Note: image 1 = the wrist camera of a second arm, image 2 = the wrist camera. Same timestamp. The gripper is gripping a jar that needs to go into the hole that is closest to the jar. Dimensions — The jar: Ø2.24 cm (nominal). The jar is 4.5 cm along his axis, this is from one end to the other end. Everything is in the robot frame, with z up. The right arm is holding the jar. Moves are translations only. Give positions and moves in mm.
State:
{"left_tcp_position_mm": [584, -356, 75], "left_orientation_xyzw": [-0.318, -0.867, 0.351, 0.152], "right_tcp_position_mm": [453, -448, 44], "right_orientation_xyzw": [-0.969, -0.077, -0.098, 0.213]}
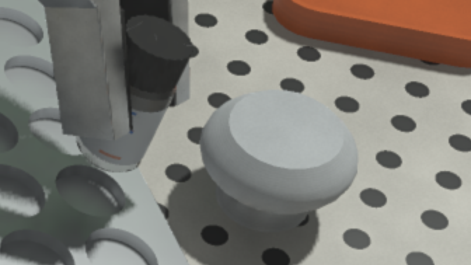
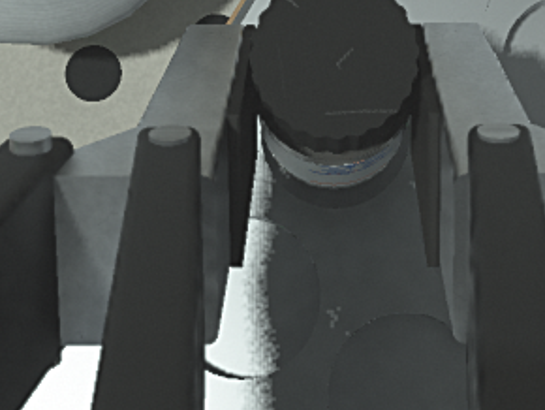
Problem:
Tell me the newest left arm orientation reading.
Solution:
[-0.318, -0.867, 0.351, 0.152]
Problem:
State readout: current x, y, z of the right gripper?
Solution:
[453, -448, 44]
